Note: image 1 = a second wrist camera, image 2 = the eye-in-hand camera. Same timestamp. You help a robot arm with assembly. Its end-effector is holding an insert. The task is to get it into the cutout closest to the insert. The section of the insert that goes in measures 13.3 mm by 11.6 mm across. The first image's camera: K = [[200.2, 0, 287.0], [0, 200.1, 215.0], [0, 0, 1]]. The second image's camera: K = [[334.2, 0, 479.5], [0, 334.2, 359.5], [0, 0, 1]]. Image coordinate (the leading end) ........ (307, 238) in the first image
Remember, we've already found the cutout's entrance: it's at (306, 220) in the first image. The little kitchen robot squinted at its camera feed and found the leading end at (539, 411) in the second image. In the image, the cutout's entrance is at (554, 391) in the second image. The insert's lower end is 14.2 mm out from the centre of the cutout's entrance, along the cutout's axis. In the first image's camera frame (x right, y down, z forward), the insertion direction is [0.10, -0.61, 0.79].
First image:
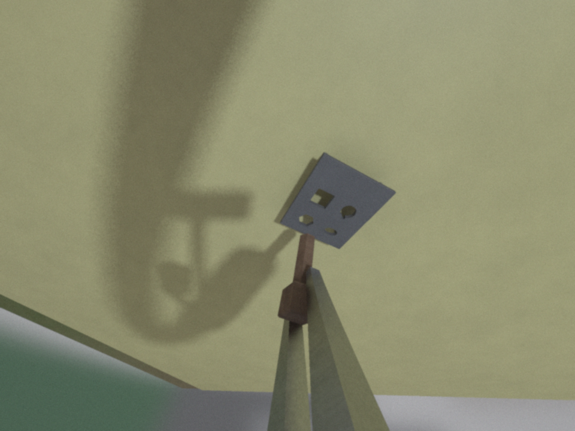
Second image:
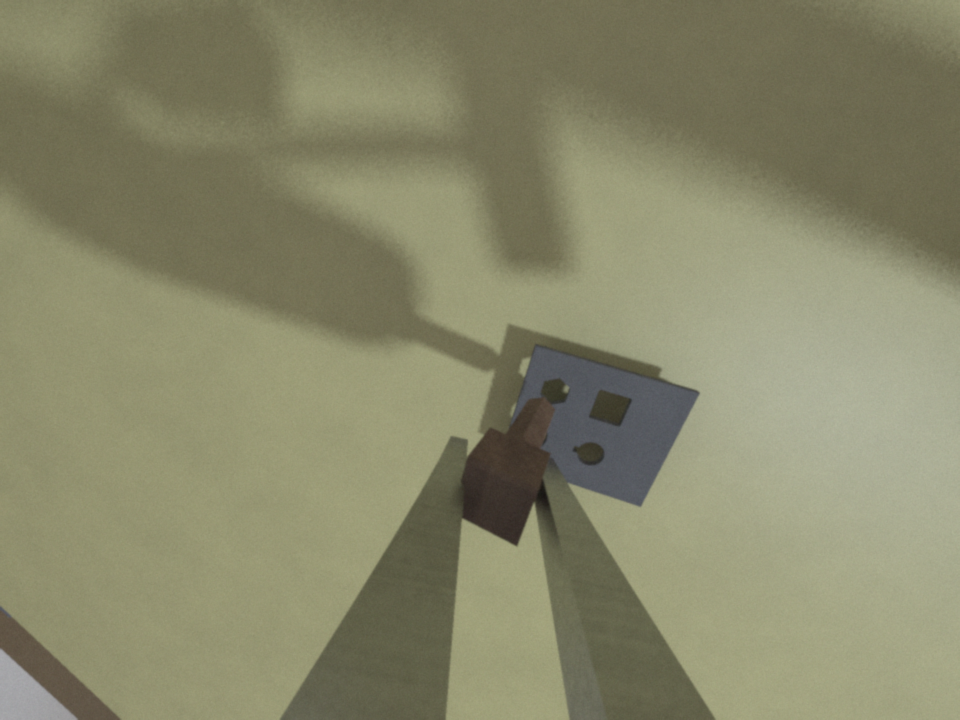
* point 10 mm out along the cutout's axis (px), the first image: (305, 228)
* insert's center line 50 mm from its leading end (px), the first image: (299, 300)
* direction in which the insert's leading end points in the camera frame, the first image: [0.17, -0.72, 0.67]
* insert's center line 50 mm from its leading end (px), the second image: (504, 479)
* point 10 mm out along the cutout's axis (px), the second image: (555, 400)
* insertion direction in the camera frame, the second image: [0.19, -0.29, 0.94]
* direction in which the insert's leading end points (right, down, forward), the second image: [0.36, -0.24, 0.90]
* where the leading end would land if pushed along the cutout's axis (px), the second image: (540, 397)
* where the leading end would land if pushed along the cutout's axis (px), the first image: (307, 226)

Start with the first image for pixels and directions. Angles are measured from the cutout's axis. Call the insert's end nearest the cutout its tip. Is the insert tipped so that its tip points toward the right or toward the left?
Its tip points toward the right.

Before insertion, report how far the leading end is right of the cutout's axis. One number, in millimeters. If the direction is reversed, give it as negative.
+2

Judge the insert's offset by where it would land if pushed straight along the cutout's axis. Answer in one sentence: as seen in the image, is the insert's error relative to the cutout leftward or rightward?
Its error is rightward.

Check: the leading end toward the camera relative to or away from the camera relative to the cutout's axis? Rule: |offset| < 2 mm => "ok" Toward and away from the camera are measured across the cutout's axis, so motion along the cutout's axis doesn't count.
away

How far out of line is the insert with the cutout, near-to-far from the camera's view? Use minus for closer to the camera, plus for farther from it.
+7 mm

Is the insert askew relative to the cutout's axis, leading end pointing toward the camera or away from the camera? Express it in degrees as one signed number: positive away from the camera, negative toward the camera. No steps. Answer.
-9

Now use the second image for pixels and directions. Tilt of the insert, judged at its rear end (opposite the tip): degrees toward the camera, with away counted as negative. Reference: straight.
3°

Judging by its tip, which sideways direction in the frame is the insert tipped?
Right

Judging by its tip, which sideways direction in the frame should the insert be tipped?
Left
